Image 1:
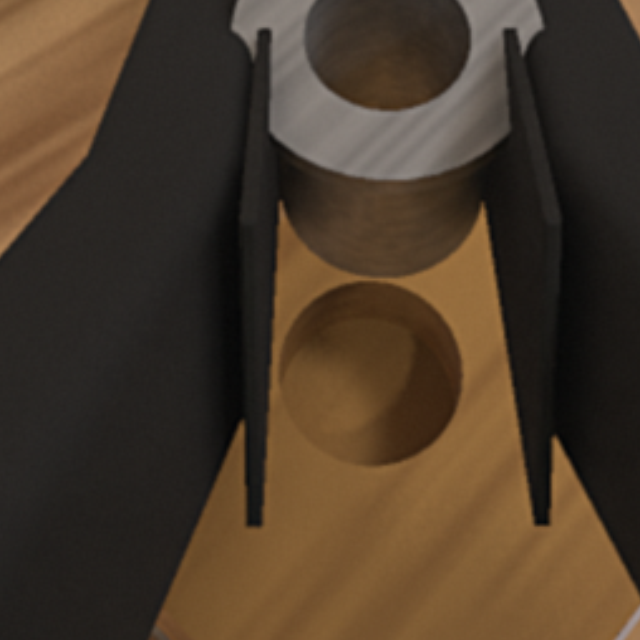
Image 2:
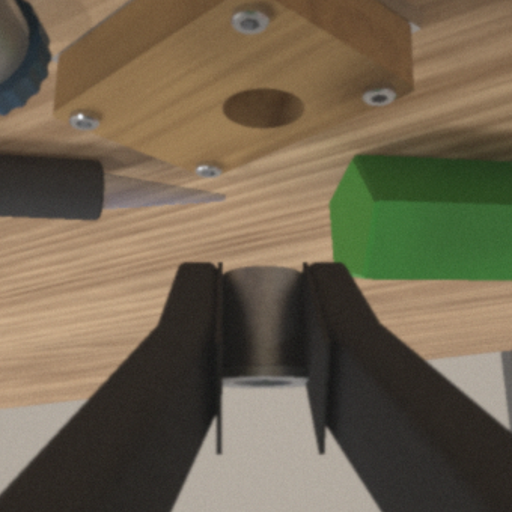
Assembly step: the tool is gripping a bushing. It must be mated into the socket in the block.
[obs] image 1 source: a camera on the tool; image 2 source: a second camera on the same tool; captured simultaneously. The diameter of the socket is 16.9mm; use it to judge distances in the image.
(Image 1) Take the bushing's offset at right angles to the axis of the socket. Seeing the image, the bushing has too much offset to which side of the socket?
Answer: The left
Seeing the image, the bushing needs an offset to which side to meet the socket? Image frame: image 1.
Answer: The right
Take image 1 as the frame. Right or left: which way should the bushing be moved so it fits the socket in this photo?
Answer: right
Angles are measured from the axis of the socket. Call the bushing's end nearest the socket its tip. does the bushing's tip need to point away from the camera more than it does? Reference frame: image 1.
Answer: yes
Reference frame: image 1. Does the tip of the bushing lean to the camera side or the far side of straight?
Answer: It leans to the camera side, by 3.1°.
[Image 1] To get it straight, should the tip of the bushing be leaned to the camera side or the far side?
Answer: Lean it 3.1° to the far side.
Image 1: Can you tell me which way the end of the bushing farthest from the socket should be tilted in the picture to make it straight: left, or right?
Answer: Right
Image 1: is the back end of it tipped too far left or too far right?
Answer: left
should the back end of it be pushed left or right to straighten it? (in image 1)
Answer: right
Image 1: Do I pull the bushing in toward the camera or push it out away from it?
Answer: Pull it in toward the camera, 3.1 mm.
